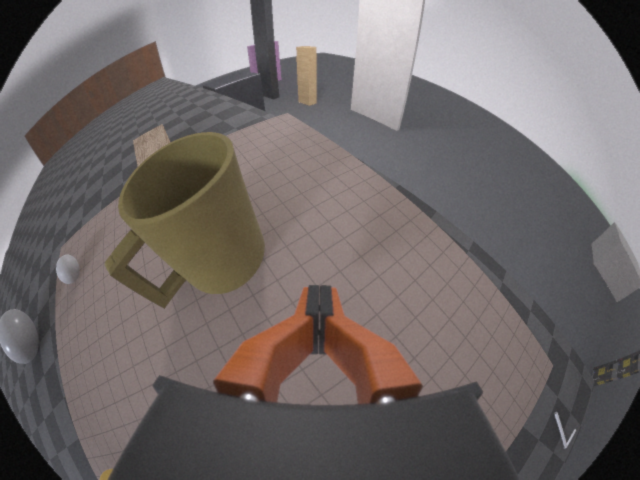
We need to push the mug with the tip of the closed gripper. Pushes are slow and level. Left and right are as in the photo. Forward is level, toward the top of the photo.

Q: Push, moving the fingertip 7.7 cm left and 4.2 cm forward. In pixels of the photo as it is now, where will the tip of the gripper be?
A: (207, 238)

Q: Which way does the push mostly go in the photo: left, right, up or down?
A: left

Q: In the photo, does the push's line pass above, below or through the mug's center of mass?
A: Through it

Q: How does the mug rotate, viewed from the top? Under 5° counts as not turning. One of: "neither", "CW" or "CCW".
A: neither

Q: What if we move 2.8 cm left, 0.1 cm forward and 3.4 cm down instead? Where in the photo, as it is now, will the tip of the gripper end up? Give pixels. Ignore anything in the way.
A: (278, 315)

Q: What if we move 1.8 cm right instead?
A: (352, 304)

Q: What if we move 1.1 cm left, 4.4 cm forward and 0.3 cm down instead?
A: (302, 239)

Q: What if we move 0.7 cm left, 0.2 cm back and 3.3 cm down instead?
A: (309, 320)

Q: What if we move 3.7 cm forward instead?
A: (319, 246)
